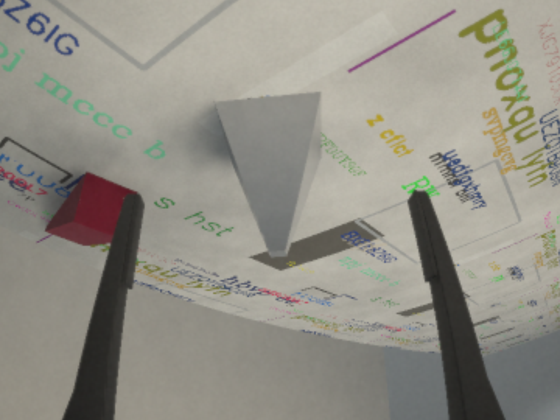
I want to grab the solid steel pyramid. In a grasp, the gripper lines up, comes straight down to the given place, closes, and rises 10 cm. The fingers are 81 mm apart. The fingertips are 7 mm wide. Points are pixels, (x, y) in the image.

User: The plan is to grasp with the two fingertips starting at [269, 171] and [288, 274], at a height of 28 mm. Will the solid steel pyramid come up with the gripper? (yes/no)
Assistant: yes
